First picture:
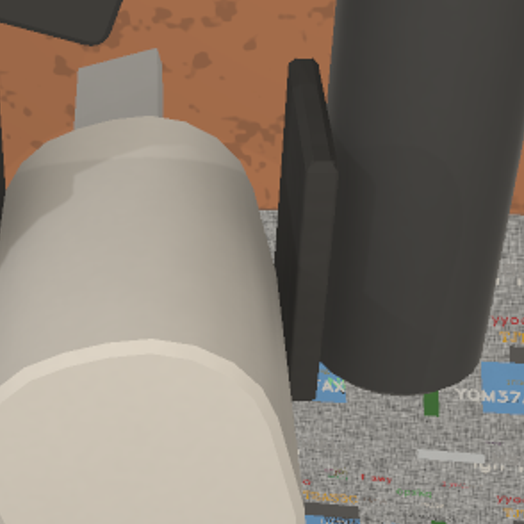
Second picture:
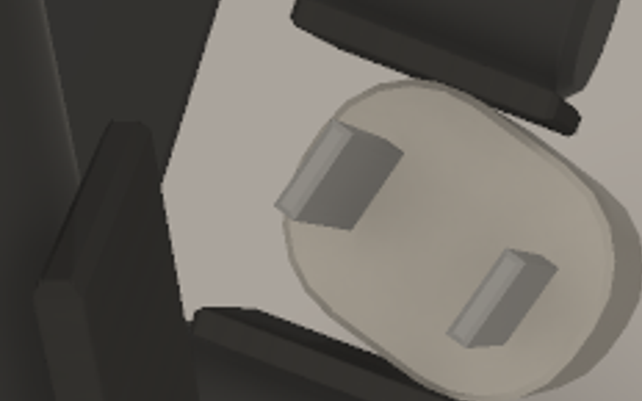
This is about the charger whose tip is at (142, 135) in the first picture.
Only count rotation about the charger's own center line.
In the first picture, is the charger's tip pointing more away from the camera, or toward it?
away

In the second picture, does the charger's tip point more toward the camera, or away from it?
toward

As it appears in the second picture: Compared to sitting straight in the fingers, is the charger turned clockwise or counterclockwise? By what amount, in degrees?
clockwise, 15.9°
